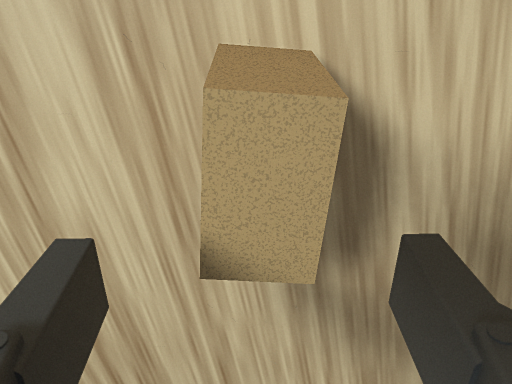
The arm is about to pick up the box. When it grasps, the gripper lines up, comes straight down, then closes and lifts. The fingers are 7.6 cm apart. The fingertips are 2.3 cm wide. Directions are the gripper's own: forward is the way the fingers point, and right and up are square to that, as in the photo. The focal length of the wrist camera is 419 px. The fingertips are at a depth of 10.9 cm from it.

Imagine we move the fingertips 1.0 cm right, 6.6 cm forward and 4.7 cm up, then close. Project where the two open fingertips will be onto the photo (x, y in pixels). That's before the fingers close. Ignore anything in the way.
(166, 43) and (385, 42)

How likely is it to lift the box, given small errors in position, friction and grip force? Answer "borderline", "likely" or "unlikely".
borderline
